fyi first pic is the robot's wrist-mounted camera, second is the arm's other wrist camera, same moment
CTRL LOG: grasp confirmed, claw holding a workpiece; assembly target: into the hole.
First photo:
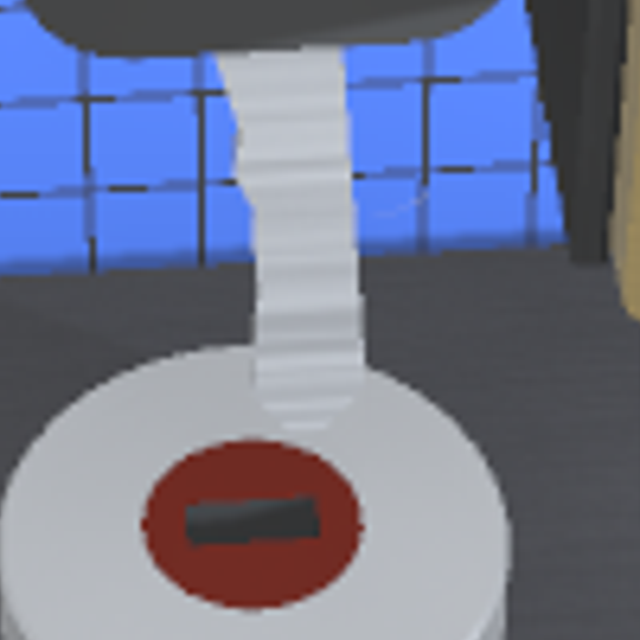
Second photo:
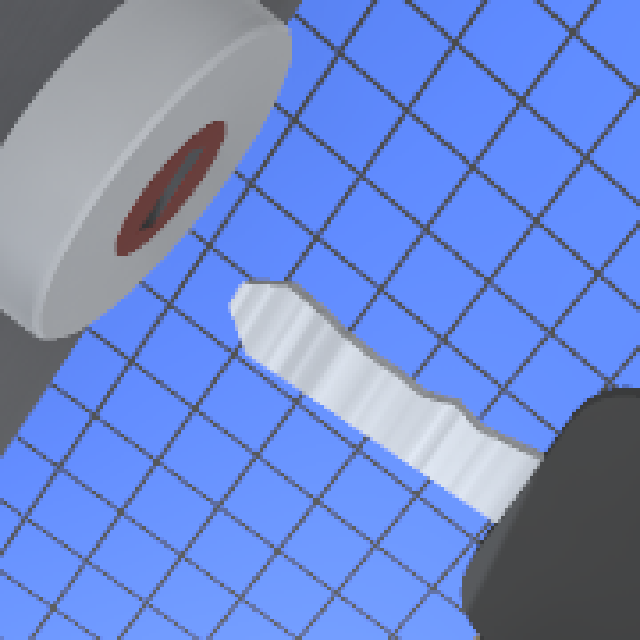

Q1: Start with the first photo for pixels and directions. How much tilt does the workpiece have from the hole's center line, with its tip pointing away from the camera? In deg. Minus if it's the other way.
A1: 0

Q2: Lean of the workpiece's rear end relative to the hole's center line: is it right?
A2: No

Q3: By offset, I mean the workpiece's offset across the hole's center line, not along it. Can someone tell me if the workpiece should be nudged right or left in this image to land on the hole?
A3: It should be nudged left.

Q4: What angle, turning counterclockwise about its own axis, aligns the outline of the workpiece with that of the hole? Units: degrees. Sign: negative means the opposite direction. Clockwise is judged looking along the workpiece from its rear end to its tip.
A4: 5

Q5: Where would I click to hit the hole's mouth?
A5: [252, 521]

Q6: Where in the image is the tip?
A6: [306, 414]

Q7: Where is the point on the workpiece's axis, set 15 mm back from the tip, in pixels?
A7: [288, 210]

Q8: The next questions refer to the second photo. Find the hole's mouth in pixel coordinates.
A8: [171, 189]

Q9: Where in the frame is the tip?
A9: [239, 291]

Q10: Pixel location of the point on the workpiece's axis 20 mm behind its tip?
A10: [452, 438]

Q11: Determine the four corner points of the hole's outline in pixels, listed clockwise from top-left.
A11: [189, 151], [205, 145], [153, 224], [136, 232]

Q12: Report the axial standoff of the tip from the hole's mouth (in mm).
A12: 8

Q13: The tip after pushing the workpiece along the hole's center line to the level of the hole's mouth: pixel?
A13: [149, 220]

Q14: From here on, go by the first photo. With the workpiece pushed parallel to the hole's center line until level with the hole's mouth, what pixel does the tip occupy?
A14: [304, 520]

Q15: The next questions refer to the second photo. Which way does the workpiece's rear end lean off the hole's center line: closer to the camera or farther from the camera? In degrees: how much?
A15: 1° closer
